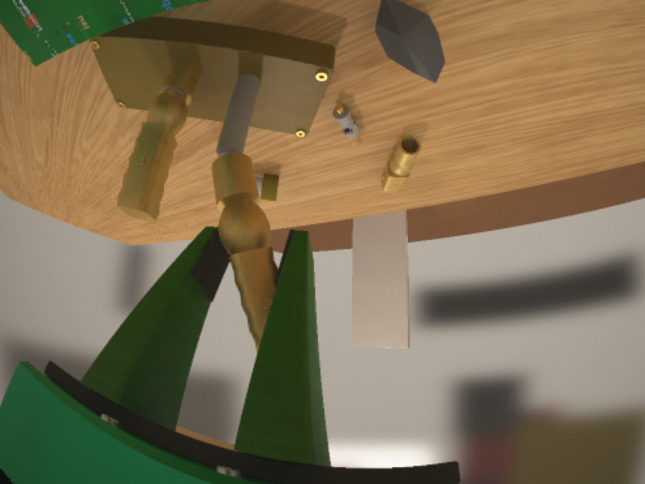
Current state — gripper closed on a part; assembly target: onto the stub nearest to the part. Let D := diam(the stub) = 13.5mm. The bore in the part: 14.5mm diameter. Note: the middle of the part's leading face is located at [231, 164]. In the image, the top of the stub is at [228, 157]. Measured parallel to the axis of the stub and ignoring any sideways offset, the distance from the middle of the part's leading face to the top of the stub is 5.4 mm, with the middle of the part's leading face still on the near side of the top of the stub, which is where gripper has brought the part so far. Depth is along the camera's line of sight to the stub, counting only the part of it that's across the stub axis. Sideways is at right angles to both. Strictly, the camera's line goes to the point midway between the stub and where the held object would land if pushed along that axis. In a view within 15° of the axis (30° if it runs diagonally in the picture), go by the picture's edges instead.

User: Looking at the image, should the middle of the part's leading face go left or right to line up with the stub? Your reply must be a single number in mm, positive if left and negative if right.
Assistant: +2.4
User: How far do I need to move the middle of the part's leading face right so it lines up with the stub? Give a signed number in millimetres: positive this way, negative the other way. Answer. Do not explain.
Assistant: -2.4
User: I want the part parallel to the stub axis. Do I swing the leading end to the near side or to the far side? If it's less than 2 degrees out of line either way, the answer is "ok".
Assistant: near side
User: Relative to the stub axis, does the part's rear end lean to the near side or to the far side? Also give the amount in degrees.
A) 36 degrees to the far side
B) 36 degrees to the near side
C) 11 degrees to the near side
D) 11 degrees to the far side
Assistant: C
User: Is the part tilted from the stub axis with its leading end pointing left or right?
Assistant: left
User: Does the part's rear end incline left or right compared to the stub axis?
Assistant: right
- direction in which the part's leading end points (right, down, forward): [-0.36, -0.85, 0.37]
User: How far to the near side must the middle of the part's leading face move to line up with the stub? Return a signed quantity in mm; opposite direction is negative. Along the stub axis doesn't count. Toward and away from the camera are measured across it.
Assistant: -5.0
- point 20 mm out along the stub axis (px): [219, 197]
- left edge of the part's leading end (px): [211, 166]
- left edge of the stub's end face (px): [218, 155]
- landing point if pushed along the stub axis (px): [234, 154]
